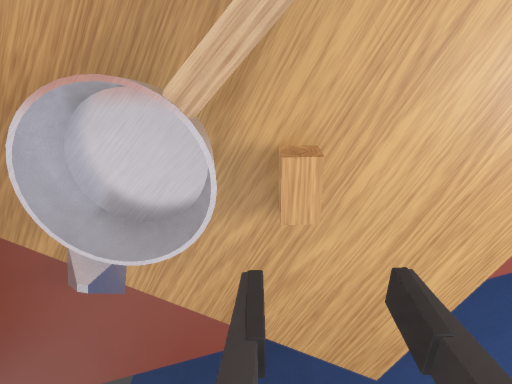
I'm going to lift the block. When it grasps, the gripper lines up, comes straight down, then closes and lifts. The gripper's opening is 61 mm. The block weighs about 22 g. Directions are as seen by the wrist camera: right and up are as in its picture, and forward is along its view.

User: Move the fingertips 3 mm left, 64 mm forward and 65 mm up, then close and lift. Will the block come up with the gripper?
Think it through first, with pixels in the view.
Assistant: Open fingertips: [256, 165] and [344, 163]
Their height above the table: 15 mm
Way in: clear.
The fingers overlap it by 10 mm from their tips.
Width at the pads: 27 mm
Once gripped, the pads press on it head-on.
Weight: about 22 g
Center of mass: [299, 185], 19 mm horizontally from the middle of where it's gripped
The pads can hold that.
Answer: Yes.

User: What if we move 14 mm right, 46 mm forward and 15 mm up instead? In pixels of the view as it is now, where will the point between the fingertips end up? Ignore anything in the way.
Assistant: [331, 241]

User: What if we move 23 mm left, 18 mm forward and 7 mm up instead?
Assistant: [276, 264]

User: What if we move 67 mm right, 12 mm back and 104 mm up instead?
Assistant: [480, 65]

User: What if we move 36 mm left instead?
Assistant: [251, 286]

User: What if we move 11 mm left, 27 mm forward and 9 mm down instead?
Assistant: [296, 287]

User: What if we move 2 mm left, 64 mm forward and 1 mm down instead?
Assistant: [301, 260]

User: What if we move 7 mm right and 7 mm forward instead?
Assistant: [335, 282]

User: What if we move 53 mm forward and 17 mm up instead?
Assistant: [307, 236]
